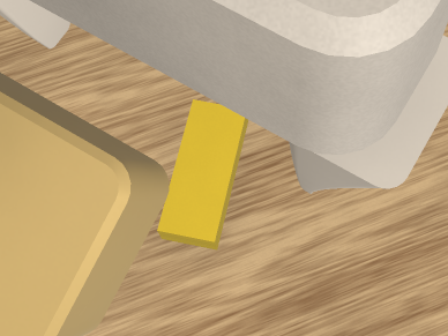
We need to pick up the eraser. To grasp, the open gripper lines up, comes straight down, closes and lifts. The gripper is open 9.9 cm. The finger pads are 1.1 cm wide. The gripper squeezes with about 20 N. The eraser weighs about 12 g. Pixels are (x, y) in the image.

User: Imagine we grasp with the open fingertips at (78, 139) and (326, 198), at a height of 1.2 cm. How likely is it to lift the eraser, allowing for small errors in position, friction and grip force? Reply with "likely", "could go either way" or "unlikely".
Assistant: could go either way
